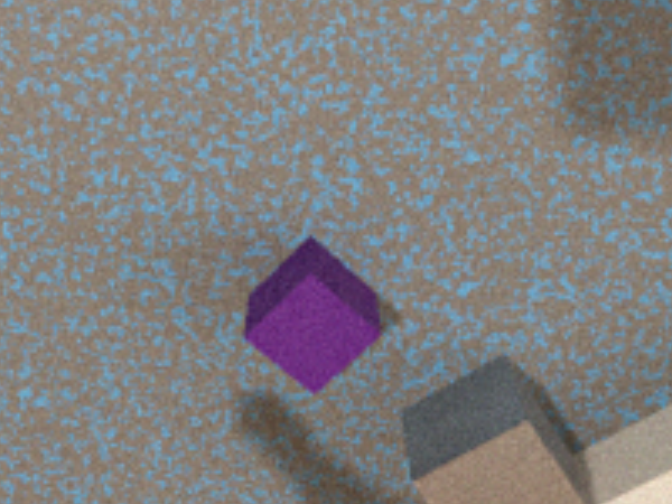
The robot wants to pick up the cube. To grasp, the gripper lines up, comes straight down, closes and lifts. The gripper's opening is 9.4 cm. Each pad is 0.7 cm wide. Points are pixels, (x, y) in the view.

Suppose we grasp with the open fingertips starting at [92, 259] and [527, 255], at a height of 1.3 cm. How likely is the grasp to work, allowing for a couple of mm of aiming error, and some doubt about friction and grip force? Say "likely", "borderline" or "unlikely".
unlikely
